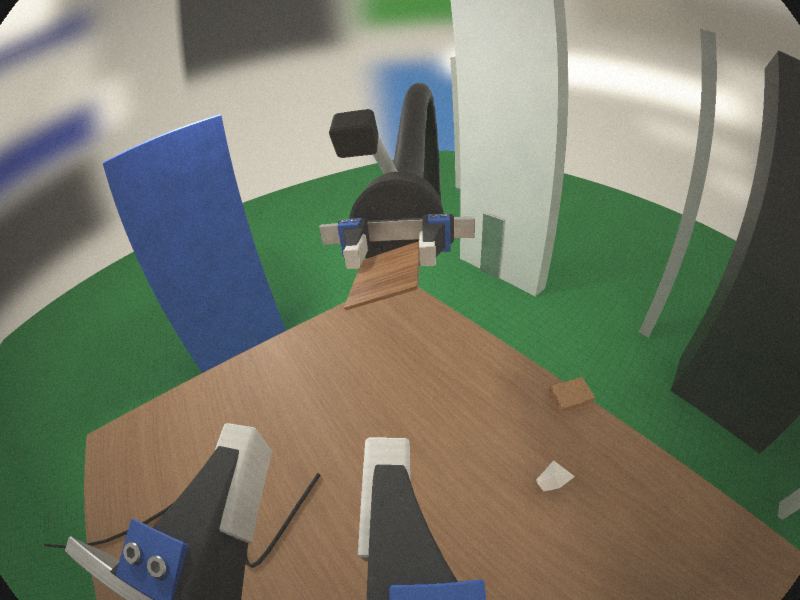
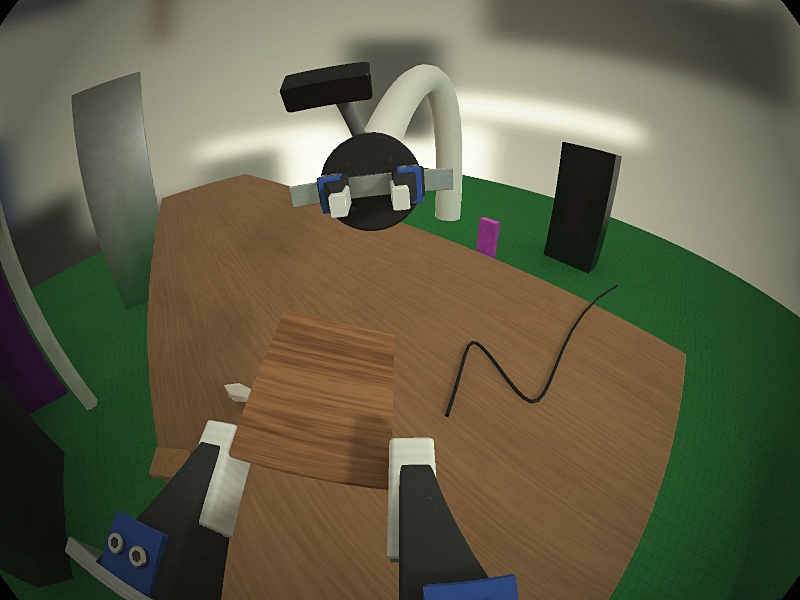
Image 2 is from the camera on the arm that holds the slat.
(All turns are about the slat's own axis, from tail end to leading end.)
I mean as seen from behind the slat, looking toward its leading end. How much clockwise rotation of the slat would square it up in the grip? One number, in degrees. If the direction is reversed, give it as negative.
-17.0

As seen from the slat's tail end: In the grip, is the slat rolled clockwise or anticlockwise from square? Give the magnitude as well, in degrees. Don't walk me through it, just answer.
clockwise, 17.0 degrees

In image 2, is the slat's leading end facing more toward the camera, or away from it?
away
